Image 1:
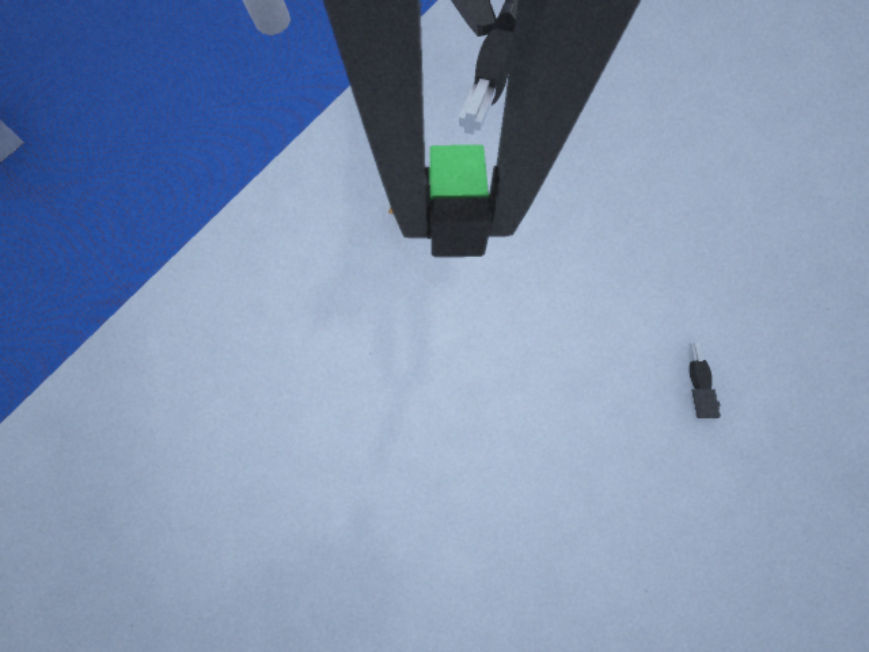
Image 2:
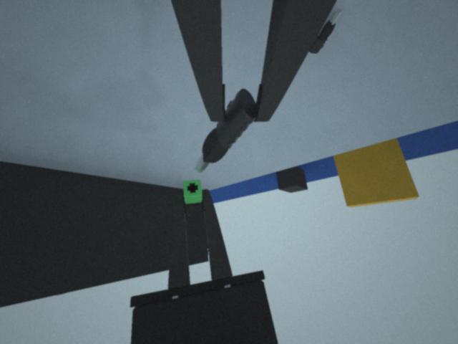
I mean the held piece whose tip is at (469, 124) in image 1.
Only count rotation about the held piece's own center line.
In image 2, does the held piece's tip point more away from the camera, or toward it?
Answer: away

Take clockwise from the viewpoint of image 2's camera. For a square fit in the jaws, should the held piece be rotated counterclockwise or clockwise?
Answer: clockwise
